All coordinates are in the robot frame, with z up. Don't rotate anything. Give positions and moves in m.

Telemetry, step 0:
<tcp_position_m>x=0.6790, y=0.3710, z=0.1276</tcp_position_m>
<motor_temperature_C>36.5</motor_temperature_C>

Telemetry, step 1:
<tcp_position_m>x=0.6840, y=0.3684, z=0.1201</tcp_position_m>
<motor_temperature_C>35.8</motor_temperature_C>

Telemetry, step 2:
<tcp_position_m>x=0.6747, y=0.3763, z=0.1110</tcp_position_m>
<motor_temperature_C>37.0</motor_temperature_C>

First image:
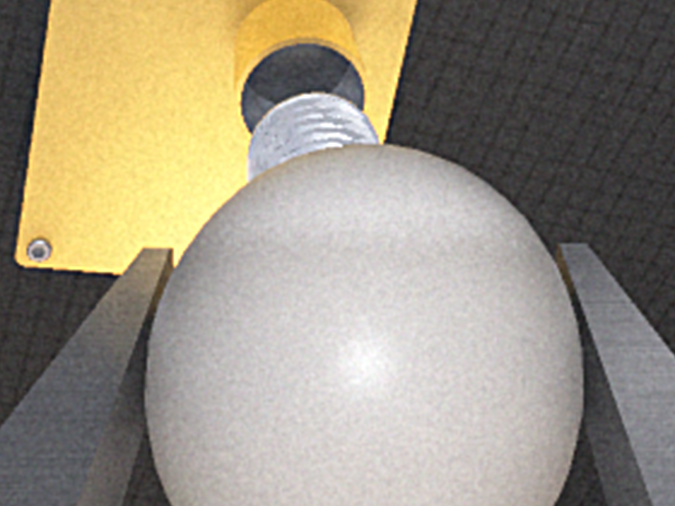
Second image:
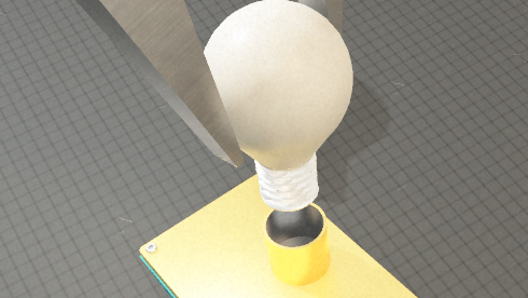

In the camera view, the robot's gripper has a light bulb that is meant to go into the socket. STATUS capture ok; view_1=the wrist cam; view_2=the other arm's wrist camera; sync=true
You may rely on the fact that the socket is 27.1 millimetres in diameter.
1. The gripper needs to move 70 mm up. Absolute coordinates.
x=0.6747, y=0.3763, z=0.1810
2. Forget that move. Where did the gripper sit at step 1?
x=0.6840, y=0.3684, z=0.1201
